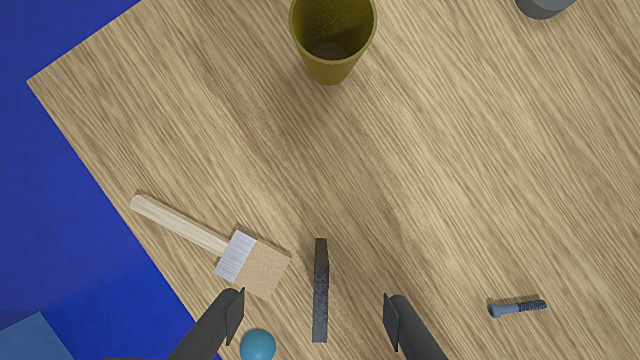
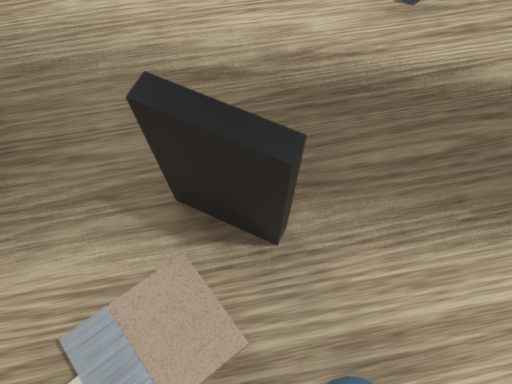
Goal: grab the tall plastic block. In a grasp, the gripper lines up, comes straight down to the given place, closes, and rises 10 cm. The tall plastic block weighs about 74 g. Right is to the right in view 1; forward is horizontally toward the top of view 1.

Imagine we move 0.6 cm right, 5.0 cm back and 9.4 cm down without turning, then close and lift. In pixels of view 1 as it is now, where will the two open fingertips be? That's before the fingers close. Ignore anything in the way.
(282, 308) and (362, 311)

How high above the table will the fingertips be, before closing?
10.6 cm

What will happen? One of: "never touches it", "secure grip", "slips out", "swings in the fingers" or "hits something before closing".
never touches it
